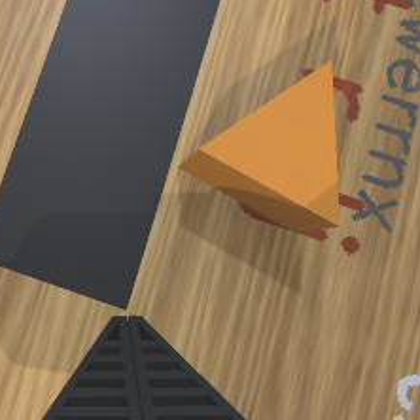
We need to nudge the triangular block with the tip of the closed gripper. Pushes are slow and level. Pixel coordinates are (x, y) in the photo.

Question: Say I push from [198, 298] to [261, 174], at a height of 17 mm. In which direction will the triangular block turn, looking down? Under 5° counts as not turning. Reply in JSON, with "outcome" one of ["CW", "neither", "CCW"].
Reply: {"outcome": "neither"}
